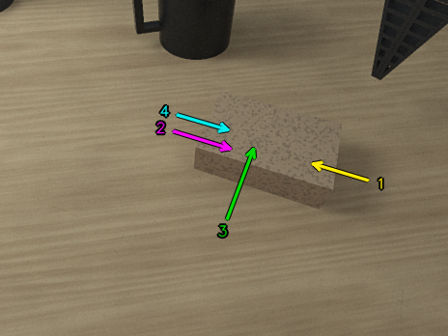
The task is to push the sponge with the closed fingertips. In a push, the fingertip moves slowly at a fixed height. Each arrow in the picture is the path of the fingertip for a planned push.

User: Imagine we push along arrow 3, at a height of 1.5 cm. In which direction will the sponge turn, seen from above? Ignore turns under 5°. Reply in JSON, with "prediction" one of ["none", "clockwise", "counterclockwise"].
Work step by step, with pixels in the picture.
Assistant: The push goes from (227, 218) to (253, 149).
In the picture, it goes mostly up.
The center of mass is at (267, 146).
The push's line passes left of the center of mass.
Pushing up, left of the center of mass, turns it clockwise.
Answer: {"prediction": "clockwise"}
